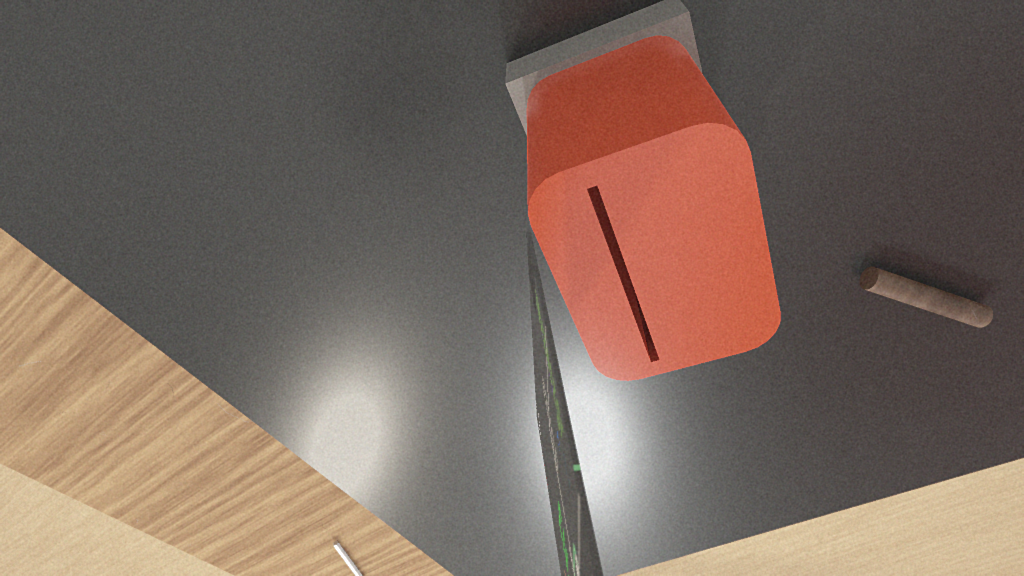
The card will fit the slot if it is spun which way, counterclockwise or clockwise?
counterclockwise

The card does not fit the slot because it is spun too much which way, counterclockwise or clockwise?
clockwise

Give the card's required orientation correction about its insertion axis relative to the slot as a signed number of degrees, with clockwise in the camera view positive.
-18°

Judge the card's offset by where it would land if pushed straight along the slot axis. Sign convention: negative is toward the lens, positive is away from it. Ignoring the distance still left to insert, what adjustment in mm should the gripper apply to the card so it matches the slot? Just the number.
-1

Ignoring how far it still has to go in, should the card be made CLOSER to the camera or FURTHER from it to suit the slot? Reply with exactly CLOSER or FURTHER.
CLOSER

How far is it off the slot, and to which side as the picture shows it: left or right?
23 mm to the left

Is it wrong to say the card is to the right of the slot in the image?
Yes

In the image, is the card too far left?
Yes

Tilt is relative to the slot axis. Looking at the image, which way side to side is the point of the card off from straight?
Left

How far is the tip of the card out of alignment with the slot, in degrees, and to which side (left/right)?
6 degrees, left

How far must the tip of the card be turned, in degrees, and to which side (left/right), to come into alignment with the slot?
6 degrees, right
